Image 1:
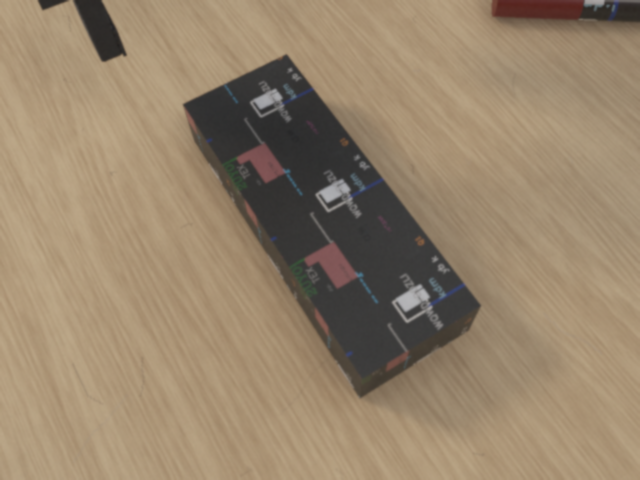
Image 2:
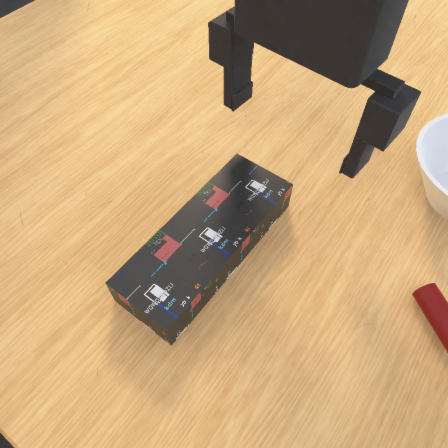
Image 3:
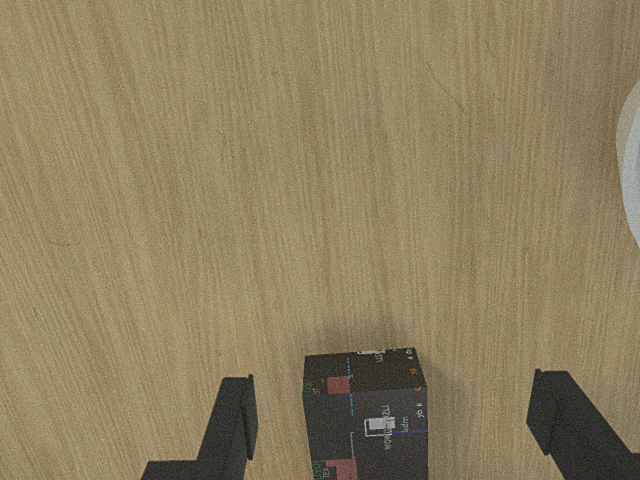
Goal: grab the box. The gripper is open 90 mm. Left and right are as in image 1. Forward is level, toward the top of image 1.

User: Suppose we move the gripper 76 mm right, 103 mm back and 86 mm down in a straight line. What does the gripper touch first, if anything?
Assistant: The table
